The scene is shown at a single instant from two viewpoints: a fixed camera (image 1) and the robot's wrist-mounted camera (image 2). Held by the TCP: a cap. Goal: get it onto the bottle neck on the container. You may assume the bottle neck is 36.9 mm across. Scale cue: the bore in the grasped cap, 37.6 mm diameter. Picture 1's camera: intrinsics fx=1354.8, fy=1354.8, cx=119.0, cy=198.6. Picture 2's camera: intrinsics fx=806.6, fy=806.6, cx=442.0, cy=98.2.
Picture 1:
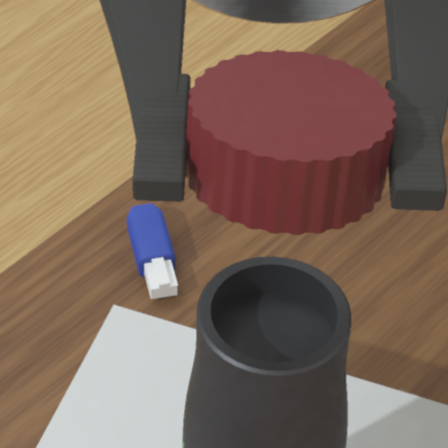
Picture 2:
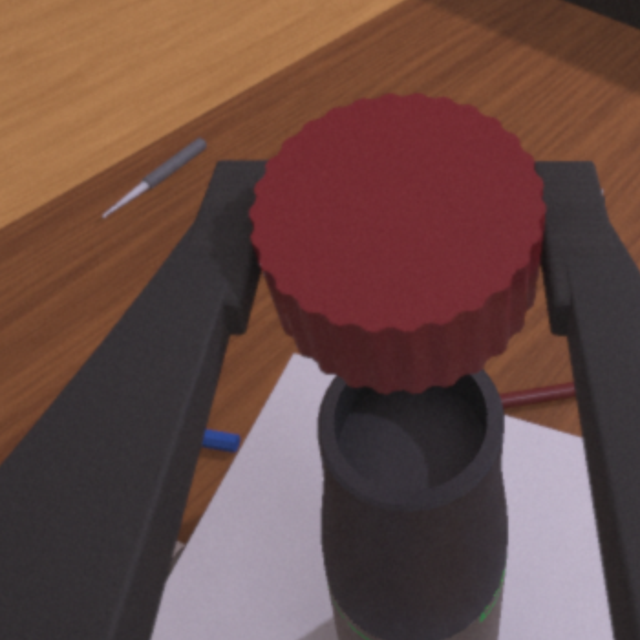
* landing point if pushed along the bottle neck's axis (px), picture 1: [273, 307]
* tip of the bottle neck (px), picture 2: [410, 415]
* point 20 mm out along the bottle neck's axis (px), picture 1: [278, 255]
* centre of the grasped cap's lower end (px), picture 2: [405, 265]
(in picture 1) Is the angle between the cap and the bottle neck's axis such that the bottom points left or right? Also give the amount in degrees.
1 deg left
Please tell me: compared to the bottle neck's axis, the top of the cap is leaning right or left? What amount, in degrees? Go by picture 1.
1 deg right
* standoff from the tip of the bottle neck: 44.8 mm
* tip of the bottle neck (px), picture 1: [273, 311]
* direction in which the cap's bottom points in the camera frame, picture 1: [-0.02, 0.80, 0.60]
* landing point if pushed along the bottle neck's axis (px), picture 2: [411, 420]
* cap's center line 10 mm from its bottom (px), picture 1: [288, 135]
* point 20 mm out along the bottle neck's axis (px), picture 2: [408, 352]
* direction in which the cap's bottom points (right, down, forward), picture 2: [0.03, 0.70, 0.72]
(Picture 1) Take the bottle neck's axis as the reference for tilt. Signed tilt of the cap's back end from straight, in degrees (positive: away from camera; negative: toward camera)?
+9°
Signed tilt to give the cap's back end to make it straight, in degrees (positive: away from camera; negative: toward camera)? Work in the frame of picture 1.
-9°
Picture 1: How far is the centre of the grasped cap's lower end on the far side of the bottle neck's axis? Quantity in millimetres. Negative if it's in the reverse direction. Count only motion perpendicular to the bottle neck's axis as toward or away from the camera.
1.2
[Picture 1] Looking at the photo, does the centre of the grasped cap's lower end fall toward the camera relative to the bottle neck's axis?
no
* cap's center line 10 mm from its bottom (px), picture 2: [401, 229]
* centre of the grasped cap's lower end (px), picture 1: [284, 173]
